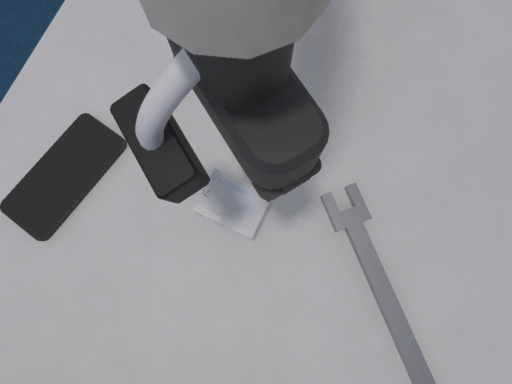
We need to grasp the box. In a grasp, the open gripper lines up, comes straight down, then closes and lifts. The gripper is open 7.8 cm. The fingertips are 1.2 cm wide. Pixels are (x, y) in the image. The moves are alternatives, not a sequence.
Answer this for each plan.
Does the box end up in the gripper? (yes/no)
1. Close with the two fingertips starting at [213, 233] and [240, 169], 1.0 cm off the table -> yes
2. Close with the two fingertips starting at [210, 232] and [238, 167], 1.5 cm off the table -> yes
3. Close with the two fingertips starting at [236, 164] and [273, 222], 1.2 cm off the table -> no
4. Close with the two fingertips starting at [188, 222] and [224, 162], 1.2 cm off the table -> yes
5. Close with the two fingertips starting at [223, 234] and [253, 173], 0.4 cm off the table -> yes
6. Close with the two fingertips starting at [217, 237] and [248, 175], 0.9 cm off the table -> yes
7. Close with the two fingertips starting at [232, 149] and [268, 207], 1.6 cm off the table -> no
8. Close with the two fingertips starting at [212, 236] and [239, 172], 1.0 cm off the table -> yes
